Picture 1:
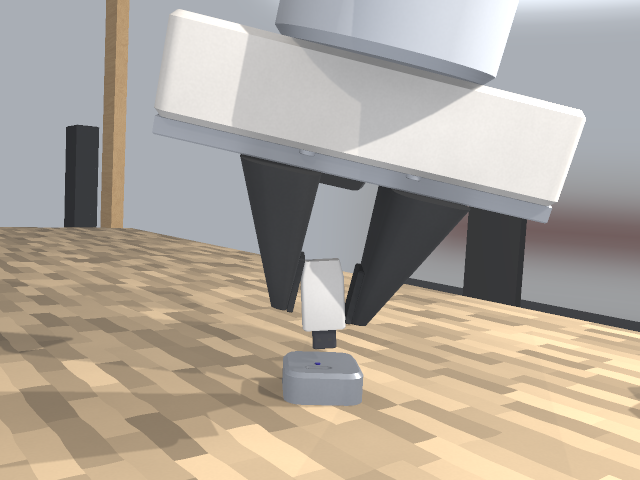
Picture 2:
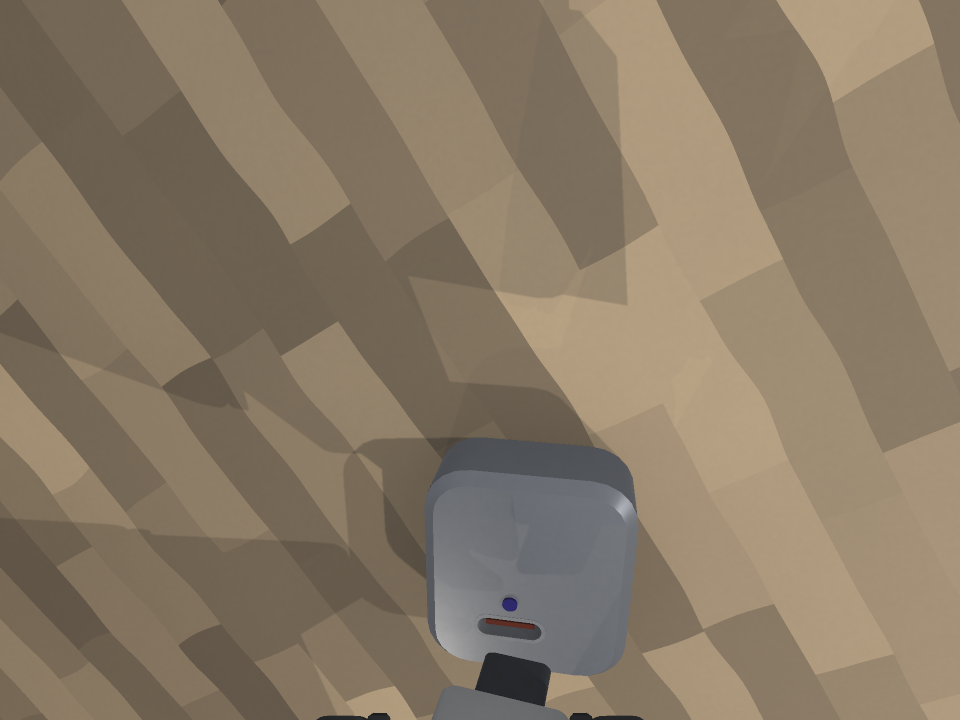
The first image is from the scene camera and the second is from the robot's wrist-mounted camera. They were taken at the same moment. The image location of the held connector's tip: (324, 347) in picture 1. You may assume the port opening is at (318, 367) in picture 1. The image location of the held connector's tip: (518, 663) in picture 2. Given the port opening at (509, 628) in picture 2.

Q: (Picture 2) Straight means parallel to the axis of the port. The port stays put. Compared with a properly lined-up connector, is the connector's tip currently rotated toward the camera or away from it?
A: The tip is rotated 3° toward the camera.
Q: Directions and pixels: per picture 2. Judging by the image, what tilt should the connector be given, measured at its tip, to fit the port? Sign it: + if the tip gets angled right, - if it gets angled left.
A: -5°
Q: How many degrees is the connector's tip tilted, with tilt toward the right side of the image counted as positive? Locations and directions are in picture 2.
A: 5°
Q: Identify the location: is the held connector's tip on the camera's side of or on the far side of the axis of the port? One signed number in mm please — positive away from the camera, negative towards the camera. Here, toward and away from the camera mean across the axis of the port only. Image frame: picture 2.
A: -1.3
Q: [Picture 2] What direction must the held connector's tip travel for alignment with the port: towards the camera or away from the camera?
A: Away
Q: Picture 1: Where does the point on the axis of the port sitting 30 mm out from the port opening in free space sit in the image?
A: (323, 281)
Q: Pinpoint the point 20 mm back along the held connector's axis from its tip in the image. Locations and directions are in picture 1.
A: (322, 291)
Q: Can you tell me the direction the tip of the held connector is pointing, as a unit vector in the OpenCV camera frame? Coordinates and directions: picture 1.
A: [0.04, 0.99, 0.14]
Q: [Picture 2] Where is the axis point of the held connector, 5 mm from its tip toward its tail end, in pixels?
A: (509, 698)
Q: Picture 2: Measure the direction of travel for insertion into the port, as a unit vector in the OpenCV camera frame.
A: [0.17, -0.34, 0.93]
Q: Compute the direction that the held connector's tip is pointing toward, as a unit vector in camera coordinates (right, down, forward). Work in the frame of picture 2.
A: [0.26, -0.38, 0.89]
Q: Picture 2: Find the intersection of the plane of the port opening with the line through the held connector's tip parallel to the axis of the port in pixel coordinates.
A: (523, 623)
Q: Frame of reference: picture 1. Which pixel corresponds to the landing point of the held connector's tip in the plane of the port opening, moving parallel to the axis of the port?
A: (323, 366)
